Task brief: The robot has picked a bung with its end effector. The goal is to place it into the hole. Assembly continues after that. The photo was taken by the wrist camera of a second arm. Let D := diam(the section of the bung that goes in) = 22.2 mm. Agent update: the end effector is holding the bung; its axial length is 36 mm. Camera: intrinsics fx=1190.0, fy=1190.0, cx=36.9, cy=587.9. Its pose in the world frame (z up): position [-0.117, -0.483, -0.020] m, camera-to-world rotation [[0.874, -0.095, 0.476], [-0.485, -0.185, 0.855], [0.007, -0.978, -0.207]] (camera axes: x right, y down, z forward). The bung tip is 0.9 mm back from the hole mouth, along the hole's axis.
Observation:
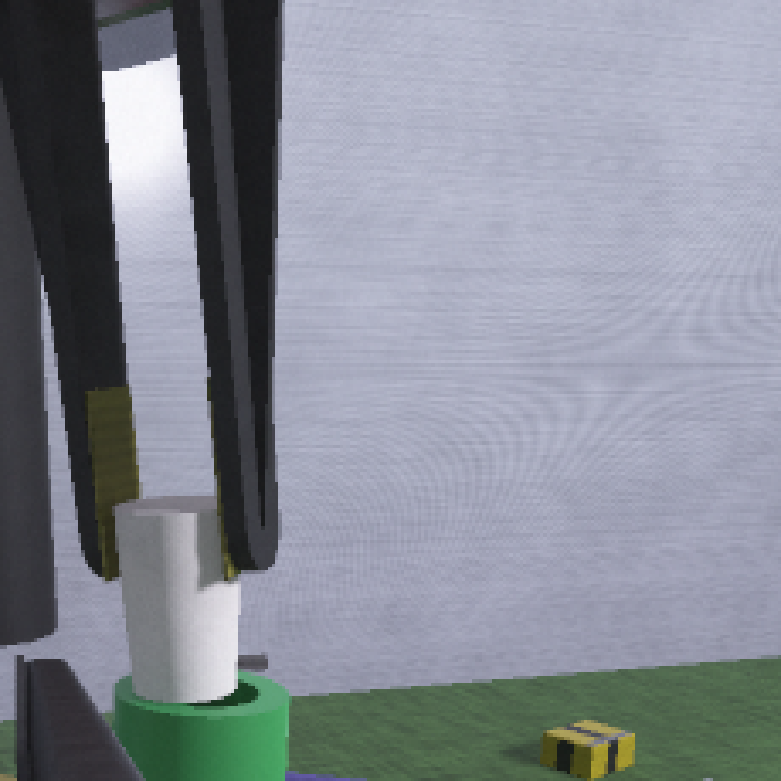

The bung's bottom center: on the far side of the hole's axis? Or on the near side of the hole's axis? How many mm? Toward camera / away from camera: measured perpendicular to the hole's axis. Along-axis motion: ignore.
Can't tell exactly from this view: somewhere between 6.0 mm to the near side and 5.0 mm to the far side. I'd look again from closer, or from another side.
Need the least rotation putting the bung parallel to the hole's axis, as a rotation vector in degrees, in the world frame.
[2, 4, 0]
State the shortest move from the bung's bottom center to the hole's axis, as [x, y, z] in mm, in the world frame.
[3.4, -0.7, 0.0]
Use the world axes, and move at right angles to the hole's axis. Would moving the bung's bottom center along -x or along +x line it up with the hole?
+x
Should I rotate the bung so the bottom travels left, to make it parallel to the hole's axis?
Yes
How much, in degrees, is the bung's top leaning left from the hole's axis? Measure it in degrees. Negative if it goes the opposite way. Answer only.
4
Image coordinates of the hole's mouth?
[200, 690]
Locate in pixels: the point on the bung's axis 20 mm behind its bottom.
[180, 586]
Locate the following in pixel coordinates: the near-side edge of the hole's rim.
[200, 707]
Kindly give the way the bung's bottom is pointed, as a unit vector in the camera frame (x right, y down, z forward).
[0.07, 0.98, 0.21]
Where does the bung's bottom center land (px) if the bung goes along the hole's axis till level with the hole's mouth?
[184, 691]
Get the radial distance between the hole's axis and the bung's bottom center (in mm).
3.5 mm
